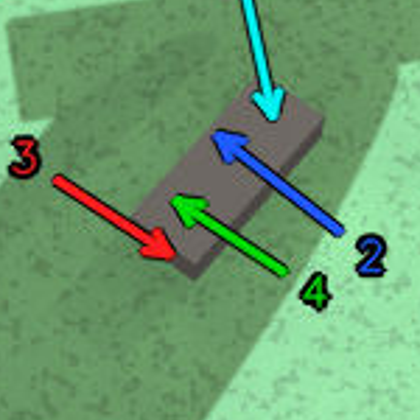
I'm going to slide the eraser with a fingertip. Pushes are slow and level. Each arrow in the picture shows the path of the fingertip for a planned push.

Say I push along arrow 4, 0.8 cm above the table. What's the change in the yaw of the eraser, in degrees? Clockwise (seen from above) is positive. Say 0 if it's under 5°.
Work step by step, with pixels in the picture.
The push goes from [283, 271] to [177, 201].
In the picture, it goes mostly left.
The center of mass is at [227, 175].
The push's line passes below the center of mass.
Pushing left, below the center of mass, turns it clockwise.
Answer: 35
